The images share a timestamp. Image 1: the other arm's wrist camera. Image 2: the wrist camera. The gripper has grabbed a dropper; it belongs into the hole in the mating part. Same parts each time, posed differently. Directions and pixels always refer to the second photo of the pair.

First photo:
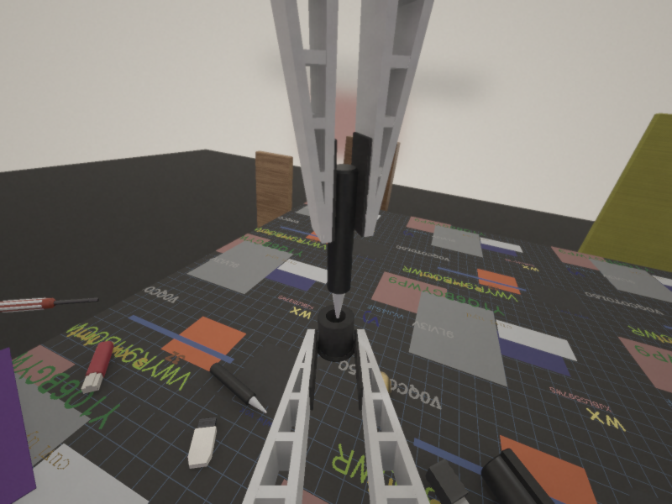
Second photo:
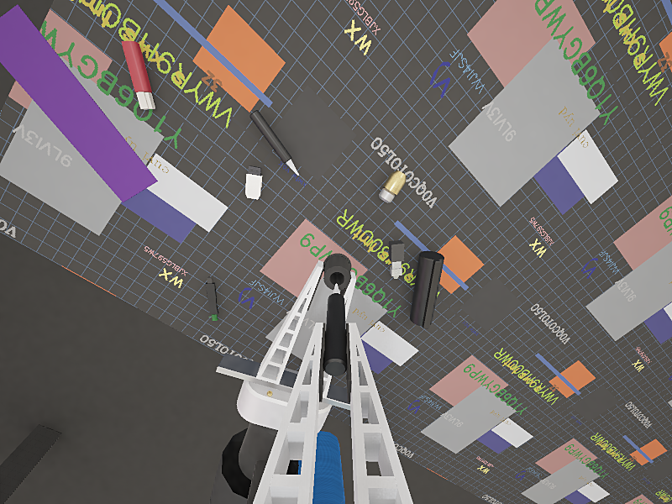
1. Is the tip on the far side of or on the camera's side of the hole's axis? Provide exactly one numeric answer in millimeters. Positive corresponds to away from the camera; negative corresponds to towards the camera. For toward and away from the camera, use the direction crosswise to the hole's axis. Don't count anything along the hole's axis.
3.7
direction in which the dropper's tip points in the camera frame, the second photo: [0.01, -0.42, 0.91]

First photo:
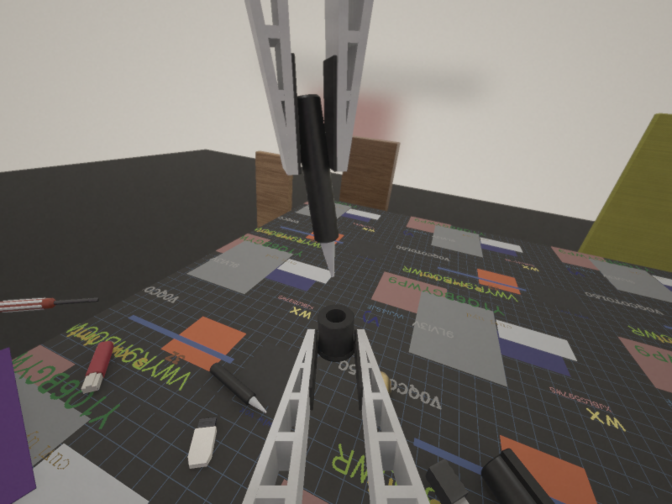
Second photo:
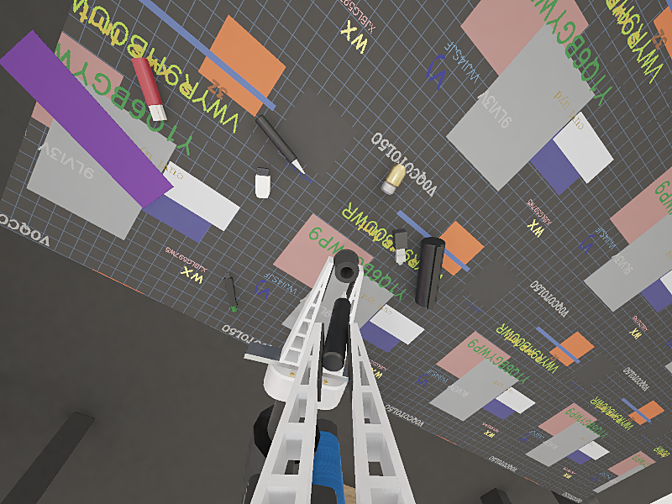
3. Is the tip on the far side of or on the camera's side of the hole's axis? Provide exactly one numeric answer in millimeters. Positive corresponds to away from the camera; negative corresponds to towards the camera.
1.5
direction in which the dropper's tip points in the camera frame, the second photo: [0.11, -0.30, 0.95]
